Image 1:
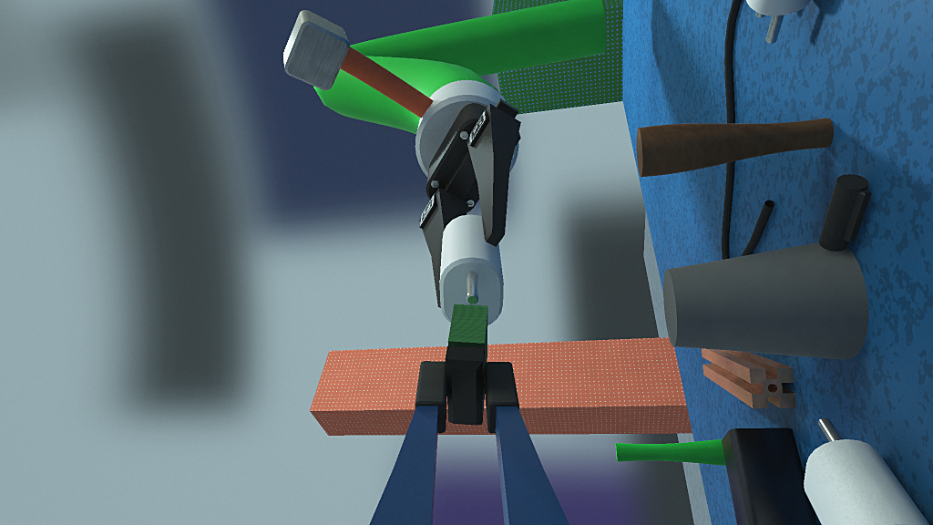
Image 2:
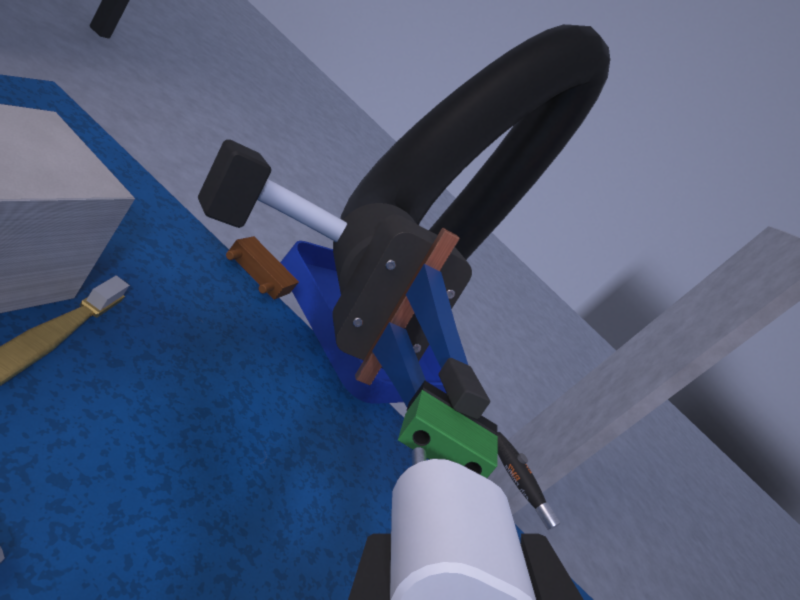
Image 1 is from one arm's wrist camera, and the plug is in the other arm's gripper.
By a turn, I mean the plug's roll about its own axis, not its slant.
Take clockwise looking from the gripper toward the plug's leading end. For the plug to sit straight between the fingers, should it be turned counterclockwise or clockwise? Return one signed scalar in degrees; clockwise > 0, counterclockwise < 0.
-31

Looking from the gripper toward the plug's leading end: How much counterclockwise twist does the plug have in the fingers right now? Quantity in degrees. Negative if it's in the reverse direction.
-31

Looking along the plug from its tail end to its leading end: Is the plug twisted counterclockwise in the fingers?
no
